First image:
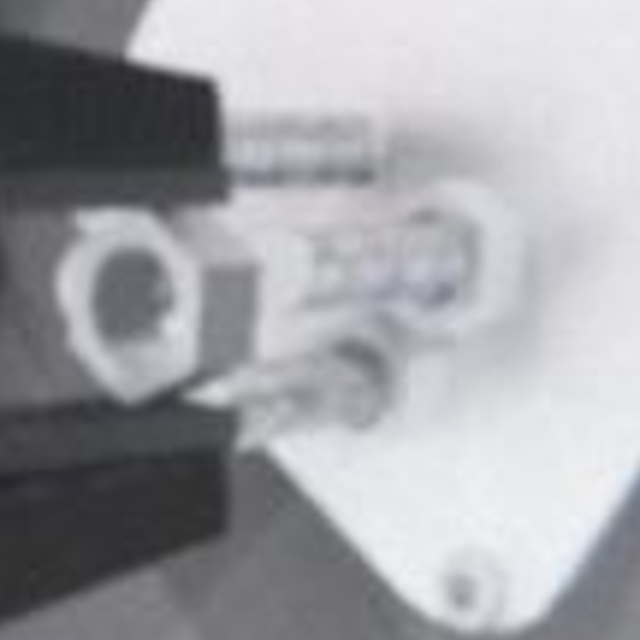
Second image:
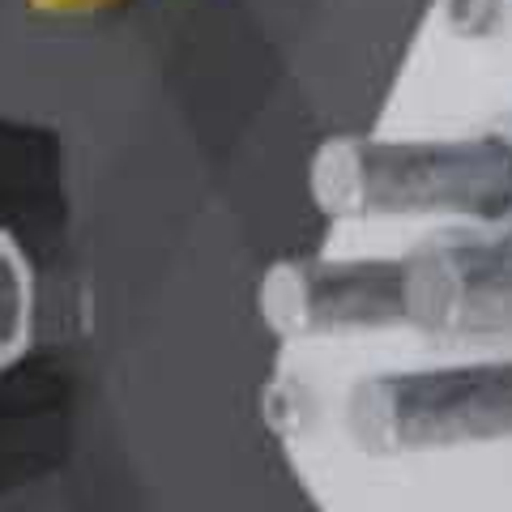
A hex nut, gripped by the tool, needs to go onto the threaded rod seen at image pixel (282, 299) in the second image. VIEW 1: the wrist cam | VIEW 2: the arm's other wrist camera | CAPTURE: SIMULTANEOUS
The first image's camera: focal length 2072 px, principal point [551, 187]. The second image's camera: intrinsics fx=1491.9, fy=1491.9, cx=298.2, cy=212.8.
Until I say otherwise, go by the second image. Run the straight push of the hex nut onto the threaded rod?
Not yet. Shift the hex nut 1.4 mm toward the bottom of the picture and 8.4 mm nearer to the camera. Then slide it straight on.
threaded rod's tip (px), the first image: [272, 271]
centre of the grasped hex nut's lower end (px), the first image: [201, 299]
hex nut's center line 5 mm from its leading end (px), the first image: [134, 305]
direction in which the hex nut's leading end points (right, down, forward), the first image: [0.58, -0.02, 0.81]
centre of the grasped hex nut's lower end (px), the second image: [61, 295]
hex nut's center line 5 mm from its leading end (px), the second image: [1, 299]
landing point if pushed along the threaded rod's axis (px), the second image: [223, 286]
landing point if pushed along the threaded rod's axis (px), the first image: [373, 284]
